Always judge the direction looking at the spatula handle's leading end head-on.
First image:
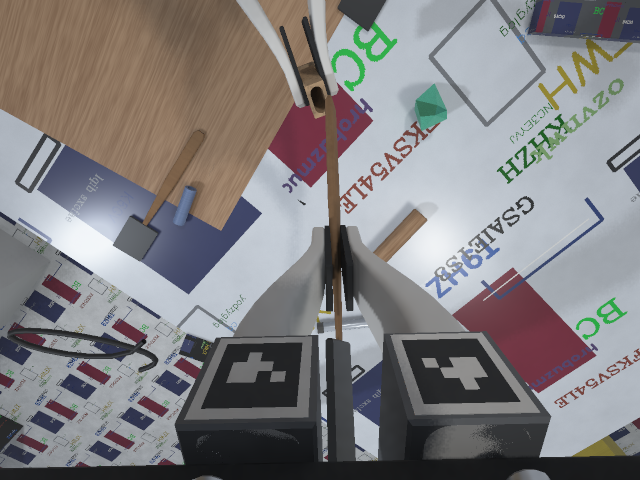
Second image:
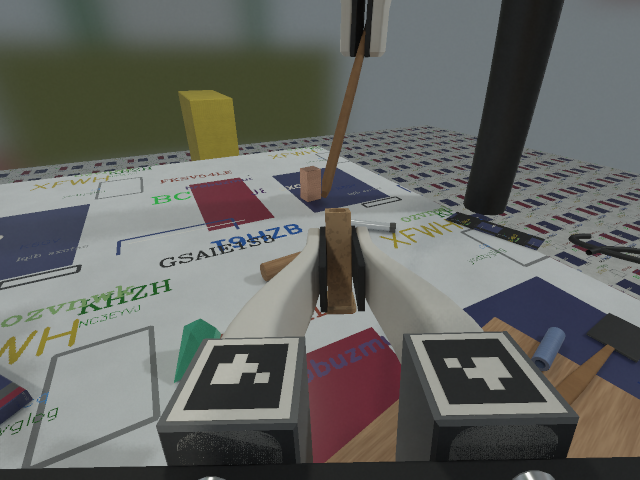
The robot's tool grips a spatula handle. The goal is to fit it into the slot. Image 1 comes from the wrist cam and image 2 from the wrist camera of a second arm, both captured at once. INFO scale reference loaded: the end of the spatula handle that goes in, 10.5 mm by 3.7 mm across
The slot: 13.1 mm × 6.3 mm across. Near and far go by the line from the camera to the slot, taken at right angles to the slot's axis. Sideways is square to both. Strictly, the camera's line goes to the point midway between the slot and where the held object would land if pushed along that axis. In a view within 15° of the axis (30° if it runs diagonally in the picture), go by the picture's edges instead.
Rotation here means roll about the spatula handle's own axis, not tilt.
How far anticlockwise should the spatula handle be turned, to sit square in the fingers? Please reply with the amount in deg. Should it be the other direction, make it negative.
14

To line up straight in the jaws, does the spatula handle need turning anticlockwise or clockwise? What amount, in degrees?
Anticlockwise, 14°

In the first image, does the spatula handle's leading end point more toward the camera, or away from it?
Away
